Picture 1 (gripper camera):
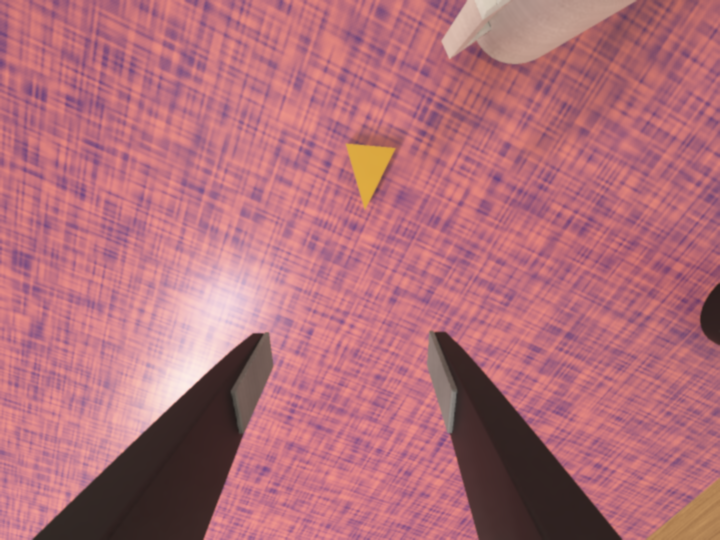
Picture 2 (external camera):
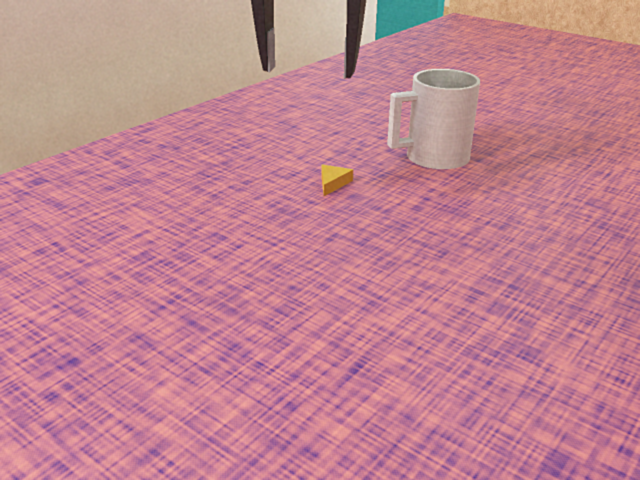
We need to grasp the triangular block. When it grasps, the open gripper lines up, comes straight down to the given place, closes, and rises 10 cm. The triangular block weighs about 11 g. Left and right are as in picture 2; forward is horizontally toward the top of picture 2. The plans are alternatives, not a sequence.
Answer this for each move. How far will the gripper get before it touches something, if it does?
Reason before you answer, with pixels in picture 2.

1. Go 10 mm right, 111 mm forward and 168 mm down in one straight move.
Path of the gripper's tip: (308, 72) to (317, 184)
Height above the table: 145 mm to -22 mm
After 158 mm, a finger hits the triangular block at (347, 168).
Answer: About 158 mm

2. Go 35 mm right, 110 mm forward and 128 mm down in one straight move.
Path of the gripper's tip: (308, 72) to (340, 154)
Height above the table: 145 mm to 17 mm
Nothing is in the way.
Answer: All the way
